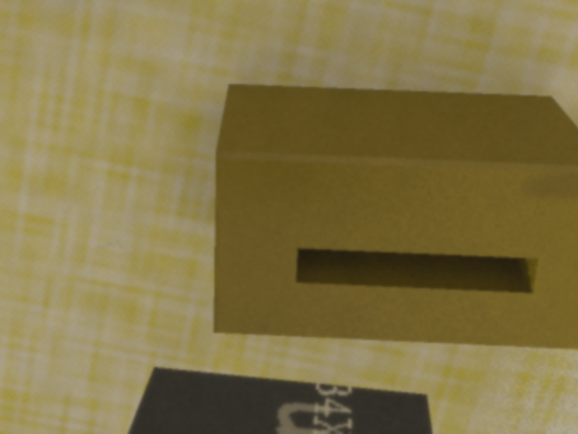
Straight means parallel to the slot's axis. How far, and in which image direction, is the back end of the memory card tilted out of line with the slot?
4° to the left

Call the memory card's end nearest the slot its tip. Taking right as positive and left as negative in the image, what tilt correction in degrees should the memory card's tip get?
-4°

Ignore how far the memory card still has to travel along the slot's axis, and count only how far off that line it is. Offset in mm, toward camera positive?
3 mm

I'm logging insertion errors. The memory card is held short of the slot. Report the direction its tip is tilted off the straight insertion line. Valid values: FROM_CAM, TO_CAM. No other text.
FROM_CAM

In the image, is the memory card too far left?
Yes

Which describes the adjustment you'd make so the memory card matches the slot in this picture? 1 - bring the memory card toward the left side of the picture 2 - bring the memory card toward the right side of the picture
2
